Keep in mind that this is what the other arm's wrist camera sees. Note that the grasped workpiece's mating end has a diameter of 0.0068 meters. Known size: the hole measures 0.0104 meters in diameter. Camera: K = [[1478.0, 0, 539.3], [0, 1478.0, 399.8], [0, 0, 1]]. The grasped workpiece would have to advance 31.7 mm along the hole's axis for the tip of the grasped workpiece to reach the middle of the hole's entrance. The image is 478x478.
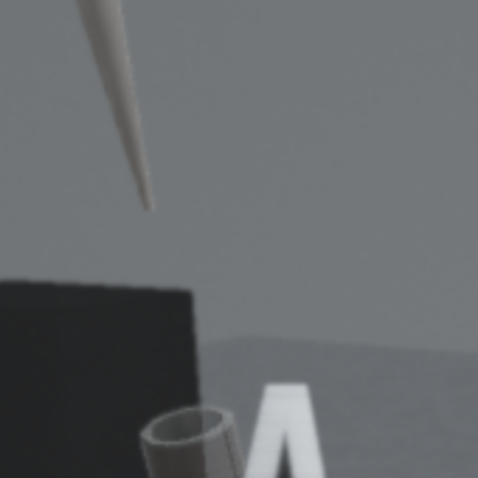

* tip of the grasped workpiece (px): [149, 210]
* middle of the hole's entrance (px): [186, 425]
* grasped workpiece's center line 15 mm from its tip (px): [121, 99]
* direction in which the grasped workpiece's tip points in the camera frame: [0.13, 0.90, 0.41]
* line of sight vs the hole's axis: 68°
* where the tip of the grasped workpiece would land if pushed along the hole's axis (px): [202, 422]
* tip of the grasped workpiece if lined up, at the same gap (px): [132, 212]
